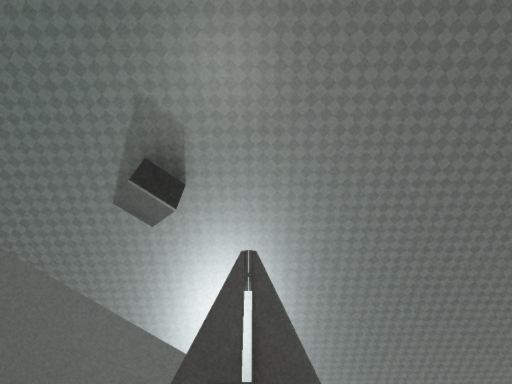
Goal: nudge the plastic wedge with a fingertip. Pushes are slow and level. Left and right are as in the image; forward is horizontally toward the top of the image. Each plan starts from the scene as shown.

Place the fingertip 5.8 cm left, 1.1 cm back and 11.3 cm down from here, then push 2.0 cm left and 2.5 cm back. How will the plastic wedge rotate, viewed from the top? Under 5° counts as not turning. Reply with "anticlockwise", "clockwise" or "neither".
clockwise

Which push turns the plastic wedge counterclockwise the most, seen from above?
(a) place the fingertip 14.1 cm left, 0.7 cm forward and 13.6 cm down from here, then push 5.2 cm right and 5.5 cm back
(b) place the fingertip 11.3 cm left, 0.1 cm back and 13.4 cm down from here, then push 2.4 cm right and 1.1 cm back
(a)

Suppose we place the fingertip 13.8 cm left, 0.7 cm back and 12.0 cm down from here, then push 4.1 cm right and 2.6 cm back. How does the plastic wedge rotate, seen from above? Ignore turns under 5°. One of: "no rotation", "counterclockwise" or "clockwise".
no rotation
